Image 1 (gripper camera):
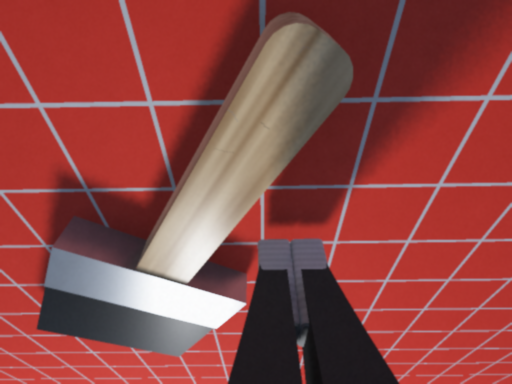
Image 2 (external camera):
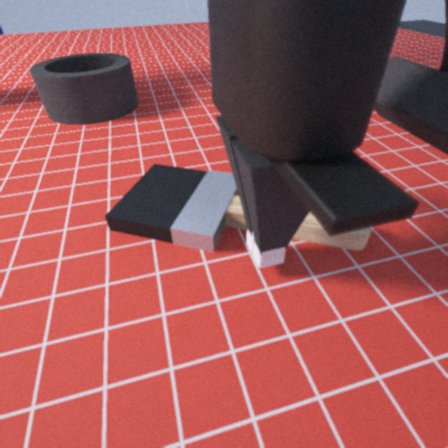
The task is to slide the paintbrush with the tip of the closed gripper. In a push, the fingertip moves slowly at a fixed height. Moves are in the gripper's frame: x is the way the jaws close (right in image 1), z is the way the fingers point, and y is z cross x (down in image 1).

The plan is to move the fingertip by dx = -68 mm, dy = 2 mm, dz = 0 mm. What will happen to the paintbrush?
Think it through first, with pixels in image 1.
The push goes from (288, 251) to (91, 258).
In image 1, it goes mostly left.
The center of mass is at (156, 276). Projected to the push's height, it's at (155, 280).
The push's line passes above the center of mass.
Pushing left, above the center of mass, turns it counterclockwise.
Answer: It slides, and turns counterclockwise by about 35° (seen from above).
